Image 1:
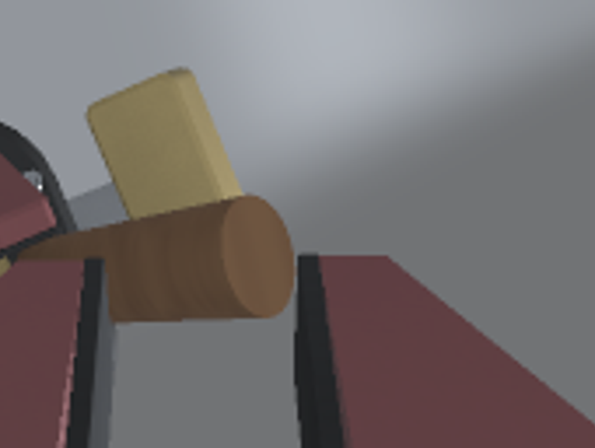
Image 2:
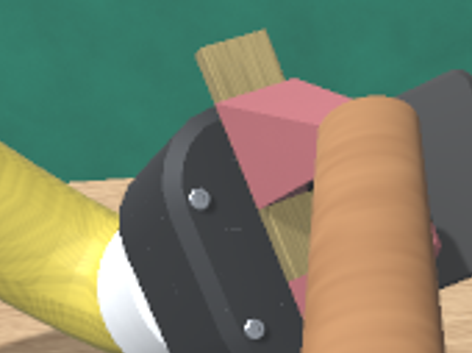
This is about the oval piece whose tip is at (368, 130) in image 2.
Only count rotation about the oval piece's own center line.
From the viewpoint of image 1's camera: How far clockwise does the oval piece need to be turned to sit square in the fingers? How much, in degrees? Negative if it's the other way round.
-10
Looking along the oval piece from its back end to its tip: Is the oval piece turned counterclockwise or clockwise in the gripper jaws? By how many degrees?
Counterclockwise, 10°
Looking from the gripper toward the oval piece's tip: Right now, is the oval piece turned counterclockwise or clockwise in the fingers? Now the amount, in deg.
Counterclockwise, 10°
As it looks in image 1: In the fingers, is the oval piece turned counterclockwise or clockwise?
Clockwise
